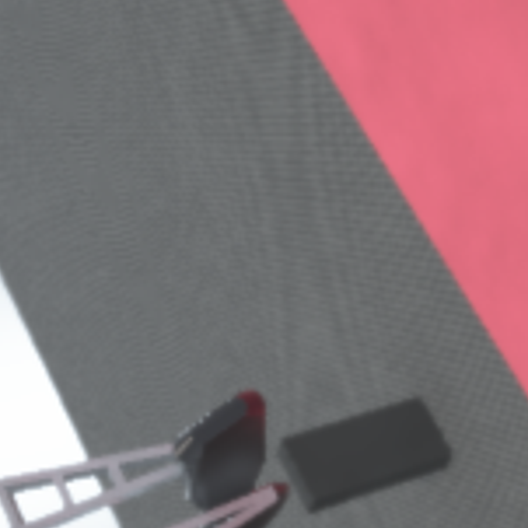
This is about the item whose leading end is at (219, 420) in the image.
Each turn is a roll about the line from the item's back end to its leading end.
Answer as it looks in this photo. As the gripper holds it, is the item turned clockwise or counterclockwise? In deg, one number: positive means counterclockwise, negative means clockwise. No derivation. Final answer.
14.0

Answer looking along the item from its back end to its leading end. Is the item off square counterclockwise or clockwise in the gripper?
clockwise

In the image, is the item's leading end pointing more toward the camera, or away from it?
toward

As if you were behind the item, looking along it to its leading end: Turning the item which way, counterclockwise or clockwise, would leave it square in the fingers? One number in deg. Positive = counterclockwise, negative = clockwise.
14.0

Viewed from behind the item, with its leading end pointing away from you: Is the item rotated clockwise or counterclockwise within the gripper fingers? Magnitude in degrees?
14.0° clockwise
